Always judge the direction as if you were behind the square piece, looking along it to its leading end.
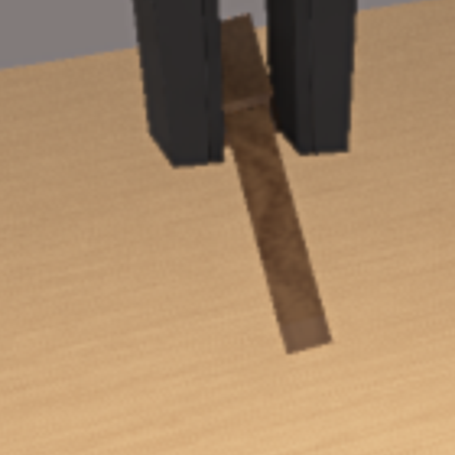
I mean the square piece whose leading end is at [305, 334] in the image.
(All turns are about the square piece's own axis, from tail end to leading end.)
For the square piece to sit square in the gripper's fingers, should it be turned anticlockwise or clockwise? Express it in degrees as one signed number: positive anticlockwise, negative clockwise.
16

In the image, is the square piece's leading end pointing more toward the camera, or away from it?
Toward
